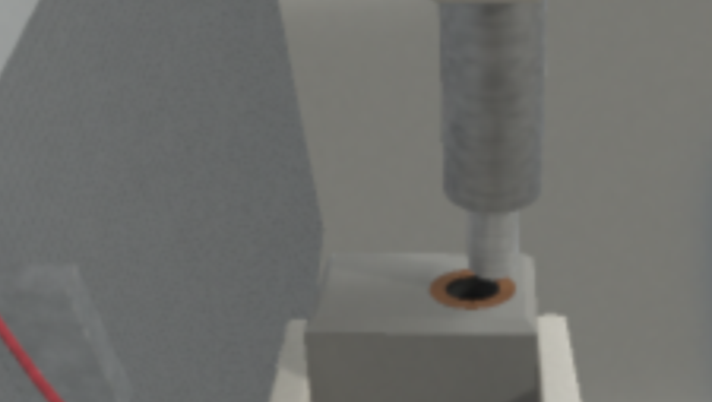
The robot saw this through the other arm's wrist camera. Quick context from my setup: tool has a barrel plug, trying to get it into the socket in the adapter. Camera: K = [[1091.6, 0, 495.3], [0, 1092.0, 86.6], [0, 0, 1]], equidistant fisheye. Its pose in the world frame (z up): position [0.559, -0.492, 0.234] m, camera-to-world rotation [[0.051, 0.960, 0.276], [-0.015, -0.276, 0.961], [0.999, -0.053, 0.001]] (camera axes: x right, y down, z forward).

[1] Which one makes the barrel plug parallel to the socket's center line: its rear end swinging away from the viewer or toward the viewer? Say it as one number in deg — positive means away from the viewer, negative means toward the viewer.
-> 11

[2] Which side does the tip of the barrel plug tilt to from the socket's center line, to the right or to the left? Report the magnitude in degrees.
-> 0°

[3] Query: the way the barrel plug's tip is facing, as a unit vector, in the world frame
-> [0.98, 0.21, -0.05]

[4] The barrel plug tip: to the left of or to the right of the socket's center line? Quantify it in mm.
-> 2.2 mm right

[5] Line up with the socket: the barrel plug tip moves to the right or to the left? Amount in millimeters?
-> 2.2 mm left

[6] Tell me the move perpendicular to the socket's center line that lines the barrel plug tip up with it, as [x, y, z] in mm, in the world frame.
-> [-0.1, 0.1, -2.2]

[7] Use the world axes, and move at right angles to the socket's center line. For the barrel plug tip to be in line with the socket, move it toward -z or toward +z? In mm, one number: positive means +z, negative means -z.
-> -2.2
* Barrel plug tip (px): (492, 269)
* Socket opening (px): (472, 288)
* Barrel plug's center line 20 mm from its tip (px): (492, 110)
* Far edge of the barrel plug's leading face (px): (492, 259)
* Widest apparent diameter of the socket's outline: 55 px
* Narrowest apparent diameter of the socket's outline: 26 px
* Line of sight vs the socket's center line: 62°
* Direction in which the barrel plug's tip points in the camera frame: [0.00, 0.88, 0.47]
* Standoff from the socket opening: 2.4 mm
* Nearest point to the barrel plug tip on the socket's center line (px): (472, 269)
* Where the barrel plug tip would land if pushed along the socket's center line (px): (492, 288)
